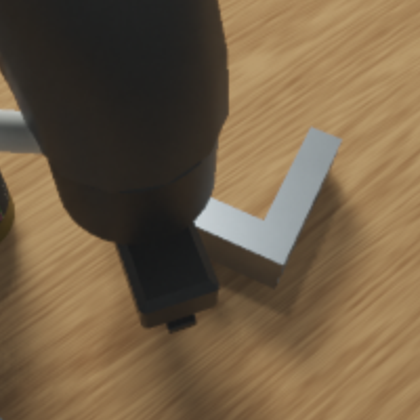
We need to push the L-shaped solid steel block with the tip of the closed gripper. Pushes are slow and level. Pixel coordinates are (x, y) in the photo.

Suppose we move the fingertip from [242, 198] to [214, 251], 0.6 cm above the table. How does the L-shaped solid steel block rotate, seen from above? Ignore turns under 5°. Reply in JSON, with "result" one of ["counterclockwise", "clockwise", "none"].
{"result": "counterclockwise"}
